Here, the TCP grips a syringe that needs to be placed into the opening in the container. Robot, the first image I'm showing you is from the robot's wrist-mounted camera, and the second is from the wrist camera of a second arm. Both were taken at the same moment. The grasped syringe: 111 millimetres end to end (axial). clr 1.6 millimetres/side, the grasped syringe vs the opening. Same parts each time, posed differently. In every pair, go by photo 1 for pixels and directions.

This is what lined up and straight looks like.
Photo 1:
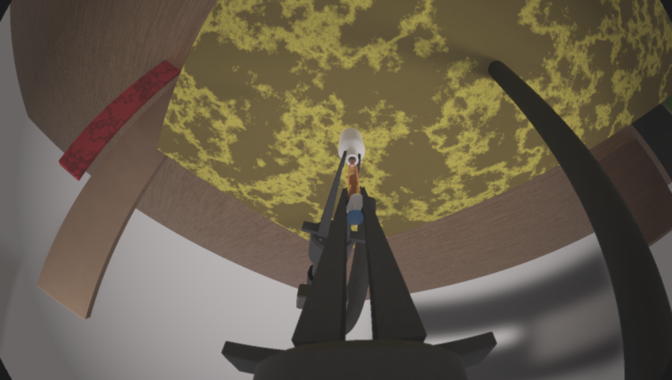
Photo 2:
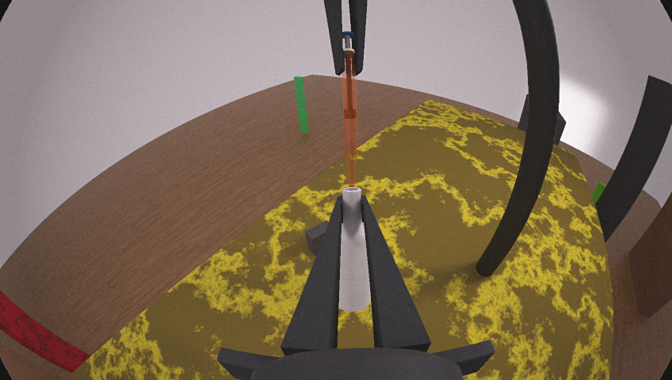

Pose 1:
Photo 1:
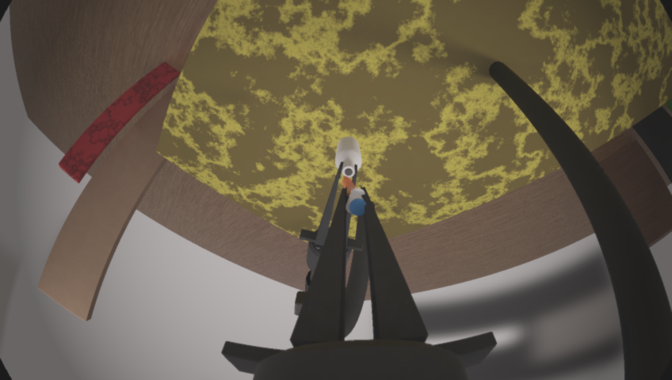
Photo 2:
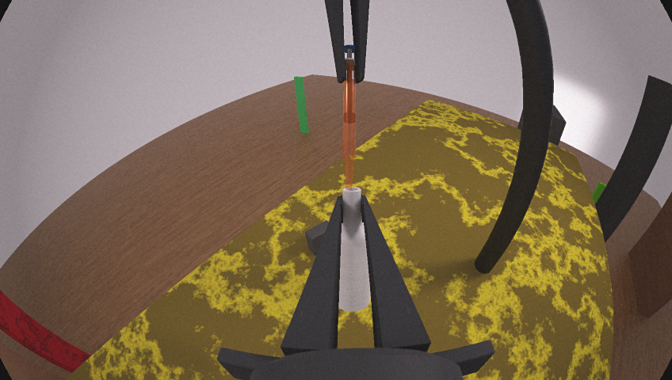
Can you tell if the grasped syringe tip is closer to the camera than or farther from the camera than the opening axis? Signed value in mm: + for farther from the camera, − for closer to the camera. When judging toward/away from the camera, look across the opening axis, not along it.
+6.3

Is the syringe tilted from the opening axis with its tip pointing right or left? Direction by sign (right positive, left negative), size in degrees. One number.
-5
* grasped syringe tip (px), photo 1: [345, 177]
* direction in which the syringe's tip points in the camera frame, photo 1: [-0.03, -0.22, 0.98]

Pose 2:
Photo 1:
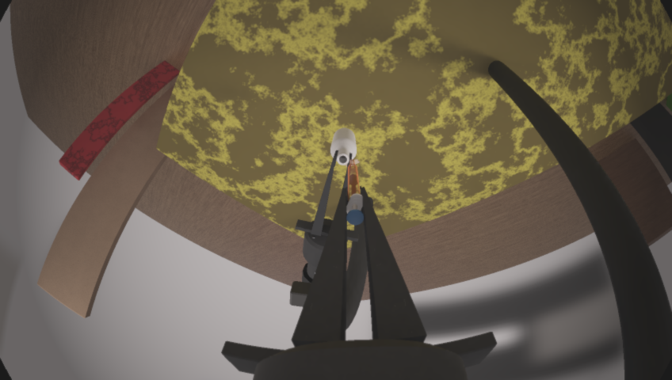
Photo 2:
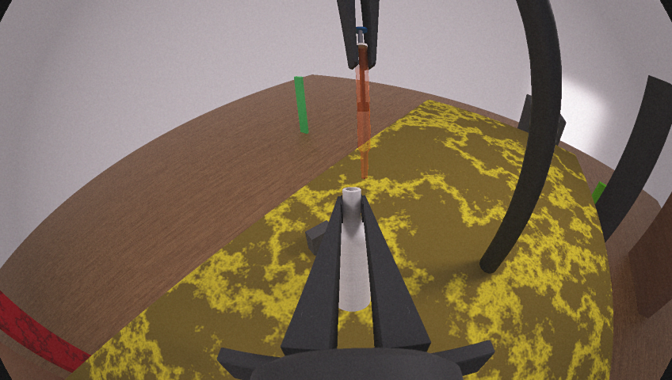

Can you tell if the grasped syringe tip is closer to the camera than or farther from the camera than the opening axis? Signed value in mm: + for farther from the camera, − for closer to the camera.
-0.9

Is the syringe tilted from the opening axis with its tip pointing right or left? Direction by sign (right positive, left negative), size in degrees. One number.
0
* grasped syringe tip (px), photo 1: [352, 160]
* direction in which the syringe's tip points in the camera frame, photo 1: [0.05, -0.44, 0.90]
